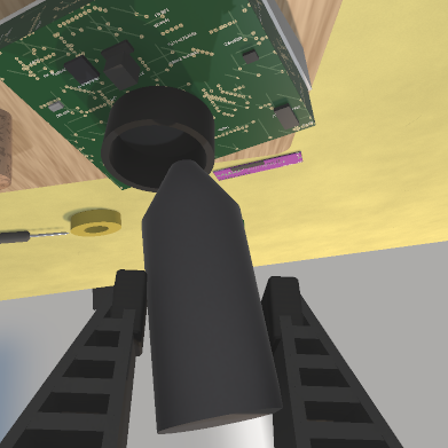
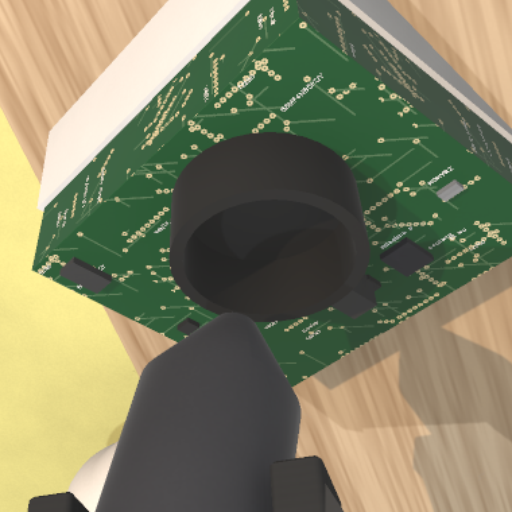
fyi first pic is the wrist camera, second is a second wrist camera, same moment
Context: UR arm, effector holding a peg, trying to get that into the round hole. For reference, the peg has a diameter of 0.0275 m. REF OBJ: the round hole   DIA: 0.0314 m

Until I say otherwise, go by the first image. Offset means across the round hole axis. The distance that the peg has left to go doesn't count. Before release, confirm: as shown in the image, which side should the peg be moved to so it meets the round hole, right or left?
Left
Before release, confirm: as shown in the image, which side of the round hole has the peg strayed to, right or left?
Right
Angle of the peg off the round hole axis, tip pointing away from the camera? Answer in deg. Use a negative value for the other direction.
-7
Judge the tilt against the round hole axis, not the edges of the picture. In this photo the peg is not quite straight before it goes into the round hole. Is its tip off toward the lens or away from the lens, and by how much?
Toward the lens, 7°
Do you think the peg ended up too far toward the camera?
Yes
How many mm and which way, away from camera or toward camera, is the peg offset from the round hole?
7.2 mm toward the camera.
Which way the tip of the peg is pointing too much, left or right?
It points too much to the left.
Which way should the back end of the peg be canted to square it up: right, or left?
It should be canted left.
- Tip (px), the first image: [183, 167]
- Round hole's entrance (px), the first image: [157, 159]
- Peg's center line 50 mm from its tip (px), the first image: [211, 352]
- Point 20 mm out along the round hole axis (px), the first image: [151, 212]
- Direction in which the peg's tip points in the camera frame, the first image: [-0.16, -0.78, 0.61]
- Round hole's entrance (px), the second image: [268, 261]
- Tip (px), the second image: [235, 327]
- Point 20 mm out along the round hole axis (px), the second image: [276, 353]
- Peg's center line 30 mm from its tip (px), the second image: [201, 474]
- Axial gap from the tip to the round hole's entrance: 8.1 mm
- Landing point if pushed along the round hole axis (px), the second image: [234, 292]
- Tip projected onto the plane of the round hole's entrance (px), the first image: [185, 146]
